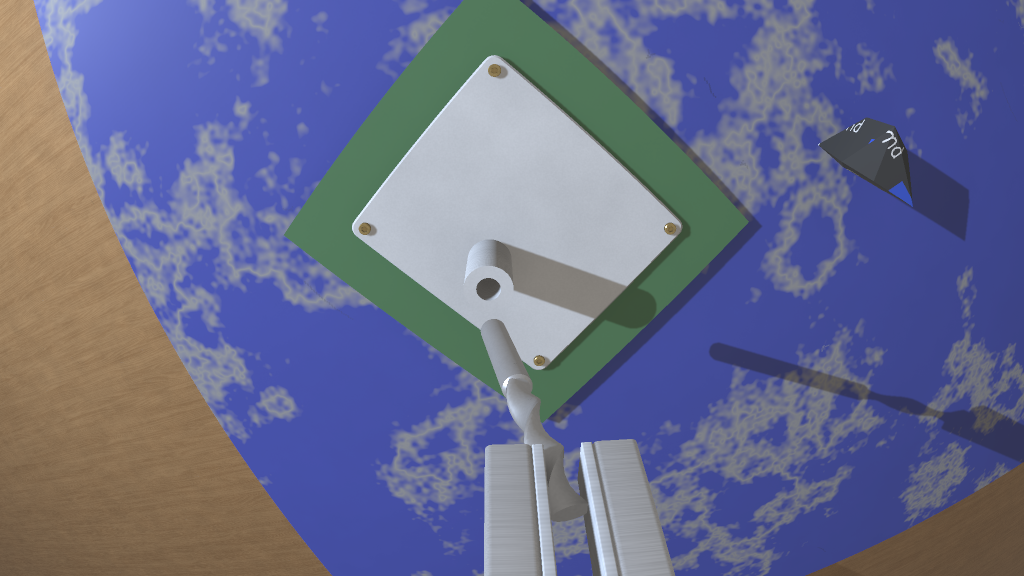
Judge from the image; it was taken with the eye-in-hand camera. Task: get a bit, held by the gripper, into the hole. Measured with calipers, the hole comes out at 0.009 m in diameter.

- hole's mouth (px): (488, 289)
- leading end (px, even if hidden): (492, 329)
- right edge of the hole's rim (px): (500, 289)
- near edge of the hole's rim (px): (488, 277)
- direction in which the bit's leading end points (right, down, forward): [-0.20, -0.32, 0.93]
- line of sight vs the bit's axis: 25.2°
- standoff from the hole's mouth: 15.3 mm
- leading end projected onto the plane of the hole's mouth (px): (493, 310)
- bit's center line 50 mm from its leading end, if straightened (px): (491, 416)
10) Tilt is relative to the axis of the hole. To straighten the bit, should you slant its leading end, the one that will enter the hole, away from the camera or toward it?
toward
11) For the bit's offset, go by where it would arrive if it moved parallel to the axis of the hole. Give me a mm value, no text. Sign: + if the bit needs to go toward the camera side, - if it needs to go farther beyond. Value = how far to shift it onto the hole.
8.4
